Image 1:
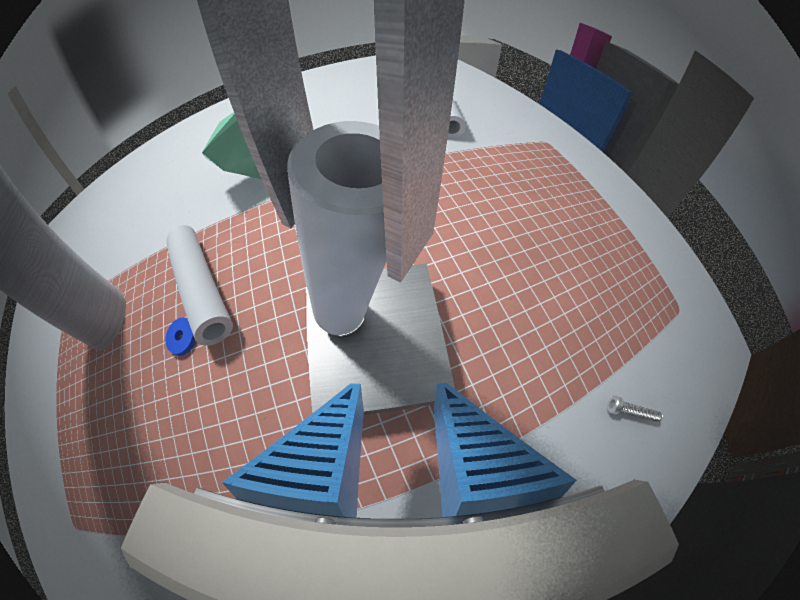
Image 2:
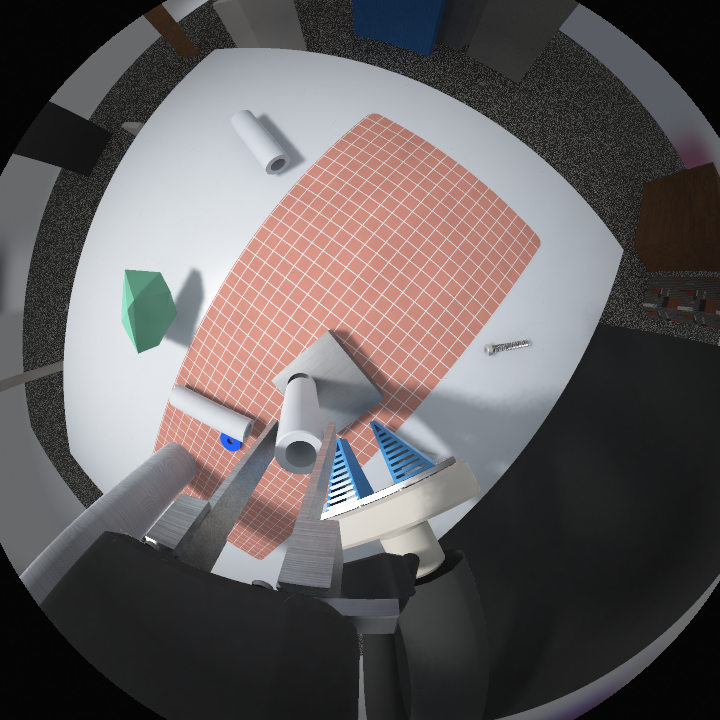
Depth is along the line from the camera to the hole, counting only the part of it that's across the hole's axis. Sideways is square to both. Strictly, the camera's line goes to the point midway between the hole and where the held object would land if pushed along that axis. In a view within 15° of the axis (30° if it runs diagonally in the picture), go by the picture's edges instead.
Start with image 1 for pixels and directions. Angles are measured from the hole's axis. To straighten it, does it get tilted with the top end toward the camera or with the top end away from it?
Top away
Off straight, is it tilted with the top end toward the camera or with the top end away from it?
Top toward
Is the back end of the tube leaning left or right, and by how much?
Right, 7.9°
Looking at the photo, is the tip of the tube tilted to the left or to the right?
To the left.
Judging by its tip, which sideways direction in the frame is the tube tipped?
Left
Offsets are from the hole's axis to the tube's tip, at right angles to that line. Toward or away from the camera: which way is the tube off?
Toward the camera
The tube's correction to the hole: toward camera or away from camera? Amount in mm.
Away from camera, 2.6 mm.
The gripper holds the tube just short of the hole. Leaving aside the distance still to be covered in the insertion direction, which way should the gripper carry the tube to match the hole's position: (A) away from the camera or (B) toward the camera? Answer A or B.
A
